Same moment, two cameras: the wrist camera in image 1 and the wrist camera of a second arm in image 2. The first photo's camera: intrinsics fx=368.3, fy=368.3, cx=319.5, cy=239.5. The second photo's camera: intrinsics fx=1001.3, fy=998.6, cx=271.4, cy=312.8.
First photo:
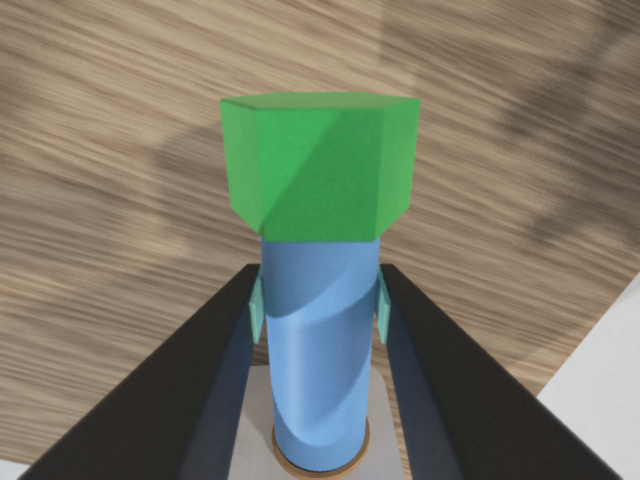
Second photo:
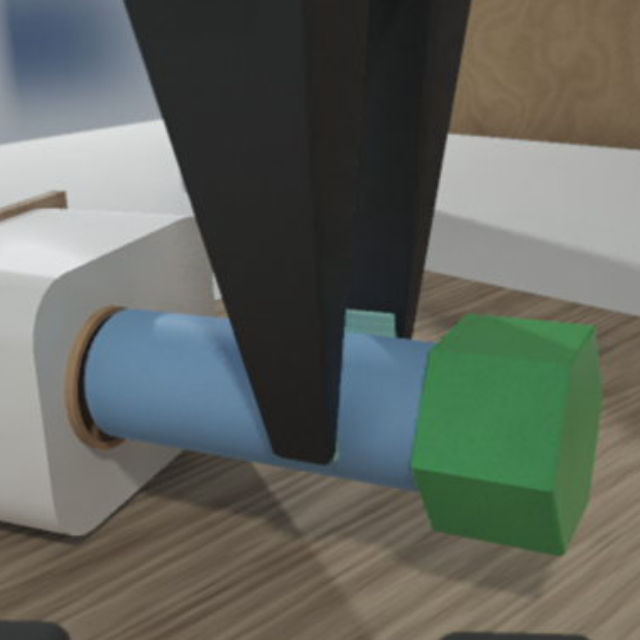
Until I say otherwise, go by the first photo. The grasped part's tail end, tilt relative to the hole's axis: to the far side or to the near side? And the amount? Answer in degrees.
1 degree to the near side
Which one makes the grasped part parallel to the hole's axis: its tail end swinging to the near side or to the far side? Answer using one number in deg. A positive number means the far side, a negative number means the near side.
+1
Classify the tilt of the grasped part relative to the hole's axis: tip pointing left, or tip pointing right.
left
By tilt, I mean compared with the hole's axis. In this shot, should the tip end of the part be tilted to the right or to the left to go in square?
It should be tilted to the right.
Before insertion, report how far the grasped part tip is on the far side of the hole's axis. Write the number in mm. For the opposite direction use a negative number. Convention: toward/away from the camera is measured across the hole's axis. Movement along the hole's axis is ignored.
-2
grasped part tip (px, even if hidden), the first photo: x=319, y=431
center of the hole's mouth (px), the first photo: x=320, y=428
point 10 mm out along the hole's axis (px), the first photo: x=318, y=406
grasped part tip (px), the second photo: x=118, y=371
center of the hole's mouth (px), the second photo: x=115, y=378
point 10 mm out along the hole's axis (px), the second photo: x=155, y=383
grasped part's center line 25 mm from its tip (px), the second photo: x=218, y=386
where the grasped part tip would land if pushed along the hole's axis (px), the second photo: x=114, y=371
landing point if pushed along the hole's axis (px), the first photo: x=320, y=433
